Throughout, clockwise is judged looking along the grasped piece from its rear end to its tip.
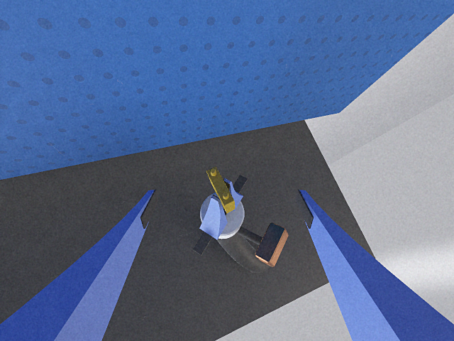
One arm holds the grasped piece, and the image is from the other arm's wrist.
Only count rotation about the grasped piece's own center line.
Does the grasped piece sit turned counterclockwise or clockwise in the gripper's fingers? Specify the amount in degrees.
32° counterclockwise

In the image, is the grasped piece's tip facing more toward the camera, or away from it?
toward

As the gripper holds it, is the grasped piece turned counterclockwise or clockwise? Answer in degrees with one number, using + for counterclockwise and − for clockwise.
32
